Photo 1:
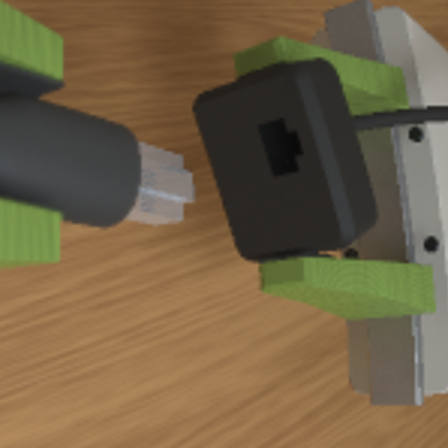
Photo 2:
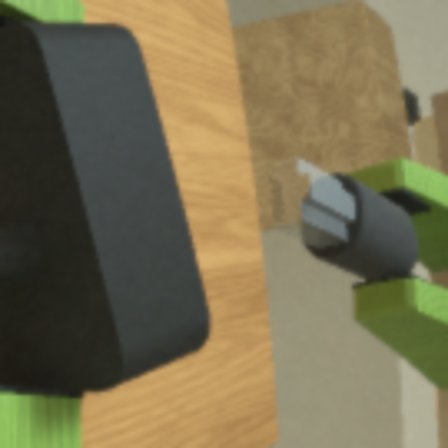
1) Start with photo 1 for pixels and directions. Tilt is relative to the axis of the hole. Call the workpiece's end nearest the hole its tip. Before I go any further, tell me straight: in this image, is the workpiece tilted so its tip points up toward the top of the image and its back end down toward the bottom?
No
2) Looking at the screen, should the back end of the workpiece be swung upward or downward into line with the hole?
downward
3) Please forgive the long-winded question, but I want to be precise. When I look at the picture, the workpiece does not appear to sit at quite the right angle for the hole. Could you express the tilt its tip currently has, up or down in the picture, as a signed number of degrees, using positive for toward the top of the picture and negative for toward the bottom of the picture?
-23°
